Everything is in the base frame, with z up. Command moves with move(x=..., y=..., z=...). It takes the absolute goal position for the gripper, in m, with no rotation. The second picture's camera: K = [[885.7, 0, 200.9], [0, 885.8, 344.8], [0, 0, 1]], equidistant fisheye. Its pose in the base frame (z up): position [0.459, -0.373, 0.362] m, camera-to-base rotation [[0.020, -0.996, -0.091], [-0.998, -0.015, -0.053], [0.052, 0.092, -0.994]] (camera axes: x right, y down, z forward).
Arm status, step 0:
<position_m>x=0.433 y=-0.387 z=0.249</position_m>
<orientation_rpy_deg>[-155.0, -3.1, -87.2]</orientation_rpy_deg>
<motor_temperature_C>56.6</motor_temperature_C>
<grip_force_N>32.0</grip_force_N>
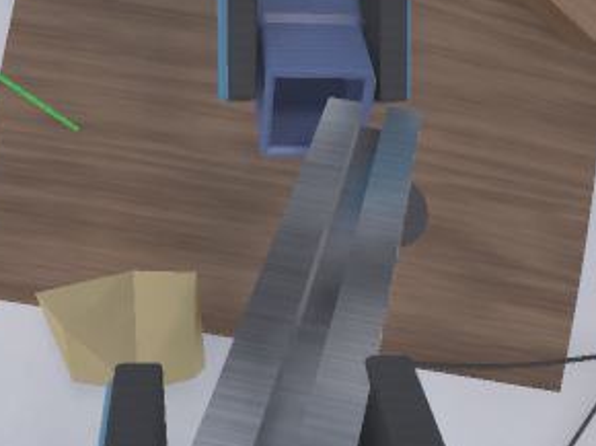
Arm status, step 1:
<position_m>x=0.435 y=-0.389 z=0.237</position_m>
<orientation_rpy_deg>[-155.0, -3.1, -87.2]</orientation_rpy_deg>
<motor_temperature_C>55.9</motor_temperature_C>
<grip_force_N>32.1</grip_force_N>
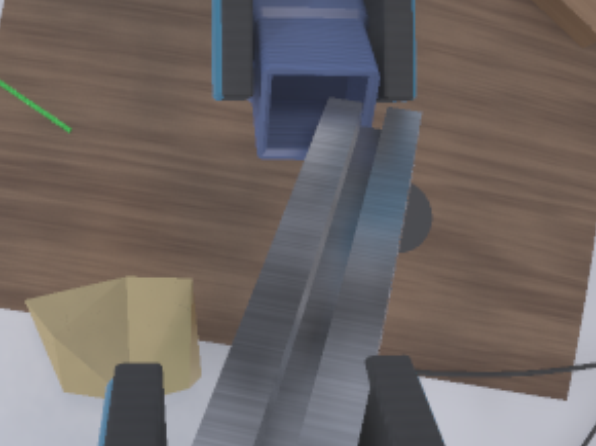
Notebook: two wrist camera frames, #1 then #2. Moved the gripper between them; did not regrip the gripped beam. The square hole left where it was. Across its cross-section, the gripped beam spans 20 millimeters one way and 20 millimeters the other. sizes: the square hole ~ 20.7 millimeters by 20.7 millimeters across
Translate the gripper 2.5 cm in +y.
move(x=0.435, y=-0.364, z=0.237)
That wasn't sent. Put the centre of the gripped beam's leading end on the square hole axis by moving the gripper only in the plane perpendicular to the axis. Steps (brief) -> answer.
Now at x=0.435 y=-0.389 z=0.237
Move by x=0.002 y=0.012 z=0.002
x: 0.435 + 0.002 = 0.437
y: -0.389 + 0.012 = -0.377
z: 0.237 + 0.002 = 0.239
Final answer: move(x=0.437, y=-0.377, z=0.239)
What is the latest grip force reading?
32.1 N
